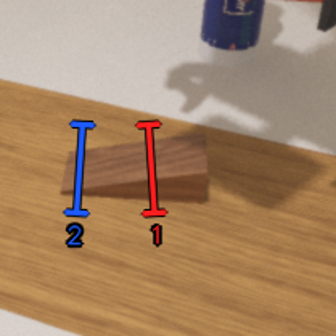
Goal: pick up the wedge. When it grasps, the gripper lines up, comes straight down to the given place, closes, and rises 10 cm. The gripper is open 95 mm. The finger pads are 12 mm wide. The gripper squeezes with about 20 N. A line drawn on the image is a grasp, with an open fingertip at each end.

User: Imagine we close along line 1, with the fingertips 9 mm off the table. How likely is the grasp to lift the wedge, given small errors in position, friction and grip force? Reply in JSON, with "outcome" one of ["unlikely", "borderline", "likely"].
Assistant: {"outcome": "likely"}
